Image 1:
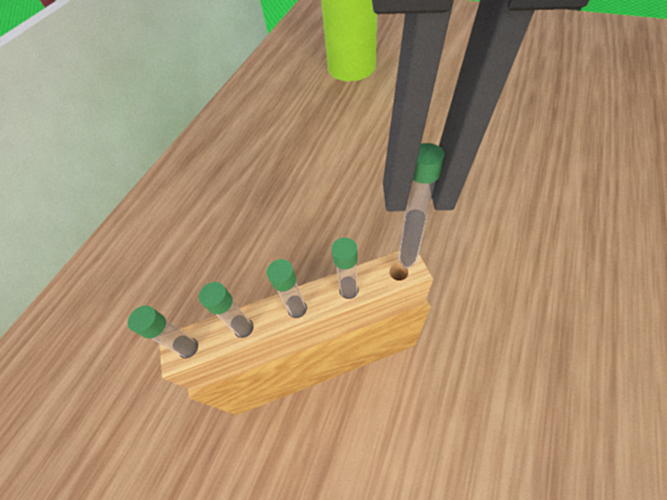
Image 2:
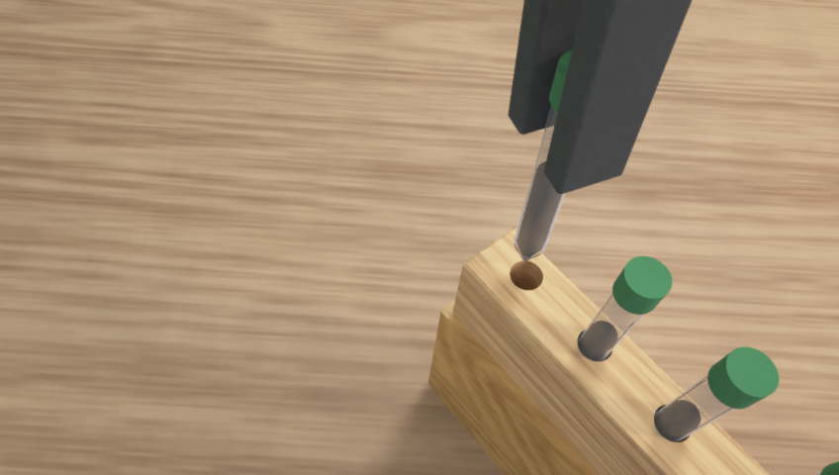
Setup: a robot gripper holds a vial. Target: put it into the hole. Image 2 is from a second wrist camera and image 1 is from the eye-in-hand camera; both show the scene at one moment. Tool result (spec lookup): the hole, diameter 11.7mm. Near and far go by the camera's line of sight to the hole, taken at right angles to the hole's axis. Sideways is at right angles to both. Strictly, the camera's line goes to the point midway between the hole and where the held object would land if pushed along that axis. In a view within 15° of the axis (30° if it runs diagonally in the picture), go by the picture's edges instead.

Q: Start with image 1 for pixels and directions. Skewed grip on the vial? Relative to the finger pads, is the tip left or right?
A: right
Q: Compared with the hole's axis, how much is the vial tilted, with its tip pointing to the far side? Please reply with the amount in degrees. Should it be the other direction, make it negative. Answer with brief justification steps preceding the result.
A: Tip at (406, 267)
50 mm back along its center line: (416, 212)
If it were straight, that would be at (416, 215)
The difference has a component of 3.1 px to the far side
At about 1.72 px/mm, that's 3.1 / 1.72 = 1.8 mm
Its tail end leans asin(1.8 / 50) = 2° that way, so its tip points to the near side
Answer: -2
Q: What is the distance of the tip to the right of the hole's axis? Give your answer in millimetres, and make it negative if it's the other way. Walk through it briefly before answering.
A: Tip at (406, 267), hole at (398, 272)
Gap along the axis ≈ 6.1 mm
Pushed straight in, it lands at (405, 272)
Its miss has a component of 6.3 px right
Scale that way ≈ 1.69 px/mm
Offset = 6.3 / 1.69 = 3.7 mm
Answer: 3.7
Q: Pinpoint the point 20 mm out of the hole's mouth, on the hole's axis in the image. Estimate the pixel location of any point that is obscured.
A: (401, 255)
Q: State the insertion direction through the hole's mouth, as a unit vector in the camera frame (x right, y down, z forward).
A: [0.08, 0.52, 0.85]
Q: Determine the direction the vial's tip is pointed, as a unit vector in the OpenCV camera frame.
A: [0.07, 0.55, 0.83]
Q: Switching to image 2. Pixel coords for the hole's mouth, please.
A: (526, 275)
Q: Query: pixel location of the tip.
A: (525, 257)
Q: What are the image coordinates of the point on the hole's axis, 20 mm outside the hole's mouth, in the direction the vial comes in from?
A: (538, 246)
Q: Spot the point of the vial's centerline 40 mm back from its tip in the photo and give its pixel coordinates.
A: (547, 189)
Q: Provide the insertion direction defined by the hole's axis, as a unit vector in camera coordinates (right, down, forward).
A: [-0.04, 0.52, 0.85]
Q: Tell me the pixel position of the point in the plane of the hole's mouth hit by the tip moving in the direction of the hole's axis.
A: (521, 266)
